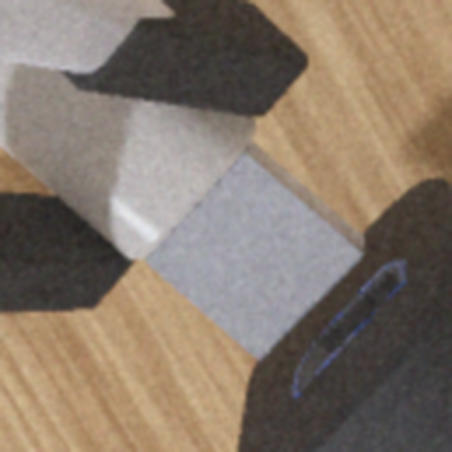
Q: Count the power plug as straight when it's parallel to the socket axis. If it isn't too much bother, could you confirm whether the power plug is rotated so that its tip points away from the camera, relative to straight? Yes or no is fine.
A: No

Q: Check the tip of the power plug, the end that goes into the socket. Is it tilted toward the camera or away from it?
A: Toward the camera

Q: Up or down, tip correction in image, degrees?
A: Up 2.0°

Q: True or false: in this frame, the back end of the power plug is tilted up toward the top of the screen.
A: True

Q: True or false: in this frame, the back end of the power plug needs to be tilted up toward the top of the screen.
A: False
